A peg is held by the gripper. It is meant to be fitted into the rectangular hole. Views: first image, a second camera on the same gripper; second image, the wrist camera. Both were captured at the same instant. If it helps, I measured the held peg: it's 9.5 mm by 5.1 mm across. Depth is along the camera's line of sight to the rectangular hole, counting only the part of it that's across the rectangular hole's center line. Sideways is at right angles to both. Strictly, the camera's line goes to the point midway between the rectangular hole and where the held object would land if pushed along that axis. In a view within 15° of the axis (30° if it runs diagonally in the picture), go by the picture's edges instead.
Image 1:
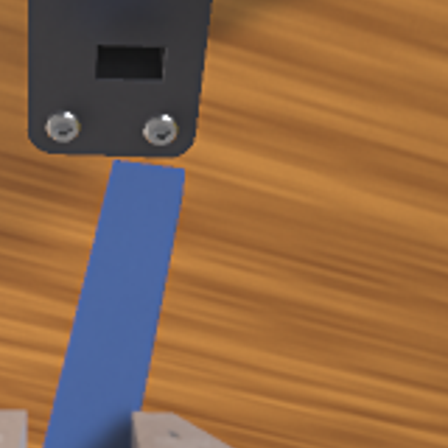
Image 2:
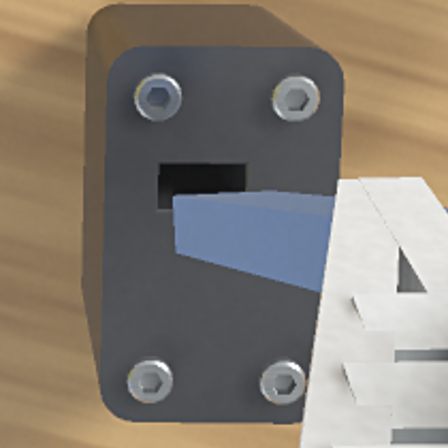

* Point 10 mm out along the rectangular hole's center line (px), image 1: [132, 97]
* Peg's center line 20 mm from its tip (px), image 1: [123, 293]
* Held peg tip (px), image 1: [149, 174]
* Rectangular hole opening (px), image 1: [130, 63]
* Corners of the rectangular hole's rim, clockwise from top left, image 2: [159, 163], [247, 164], [245, 210], [157, 210]
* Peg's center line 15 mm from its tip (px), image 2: [289, 232]
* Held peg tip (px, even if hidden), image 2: [221, 221]
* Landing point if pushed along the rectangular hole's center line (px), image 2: [183, 152]

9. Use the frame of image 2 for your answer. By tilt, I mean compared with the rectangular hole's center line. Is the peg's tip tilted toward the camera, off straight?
No.

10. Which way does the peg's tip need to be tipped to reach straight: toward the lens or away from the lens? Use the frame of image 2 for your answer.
Toward the lens, by 8°.

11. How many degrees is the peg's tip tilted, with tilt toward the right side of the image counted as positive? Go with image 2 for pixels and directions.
-16°

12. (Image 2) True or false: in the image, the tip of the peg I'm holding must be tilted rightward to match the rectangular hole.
True
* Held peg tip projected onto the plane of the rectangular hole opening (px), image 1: [143, 88]
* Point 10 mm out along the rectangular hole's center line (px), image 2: [218, 216]

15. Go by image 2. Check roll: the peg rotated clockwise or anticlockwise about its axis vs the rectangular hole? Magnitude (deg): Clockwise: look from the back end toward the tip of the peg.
2 degrees anticlockwise

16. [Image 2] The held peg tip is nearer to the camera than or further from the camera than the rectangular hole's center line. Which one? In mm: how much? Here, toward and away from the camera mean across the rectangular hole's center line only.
4.6 mm nearer

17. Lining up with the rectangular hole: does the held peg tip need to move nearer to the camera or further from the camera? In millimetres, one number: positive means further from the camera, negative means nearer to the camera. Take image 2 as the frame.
4.6
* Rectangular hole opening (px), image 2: [202, 187]
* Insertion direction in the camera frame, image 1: [0.03, -0.65, 0.76]
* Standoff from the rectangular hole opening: 23.2 mm

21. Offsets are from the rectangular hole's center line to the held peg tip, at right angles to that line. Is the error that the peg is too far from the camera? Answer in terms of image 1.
Yes

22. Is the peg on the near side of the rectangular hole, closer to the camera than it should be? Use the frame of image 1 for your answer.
No
